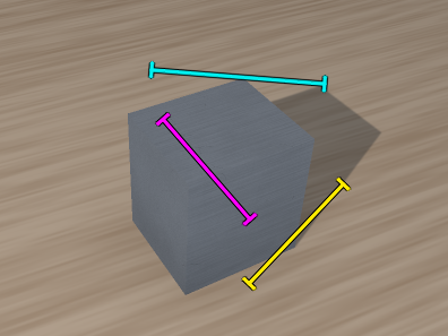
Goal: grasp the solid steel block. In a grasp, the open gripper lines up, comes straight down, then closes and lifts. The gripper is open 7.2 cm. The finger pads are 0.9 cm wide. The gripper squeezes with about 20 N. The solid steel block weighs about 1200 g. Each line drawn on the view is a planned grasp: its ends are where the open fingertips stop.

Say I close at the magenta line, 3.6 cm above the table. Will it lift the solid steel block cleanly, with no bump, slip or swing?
Yes.
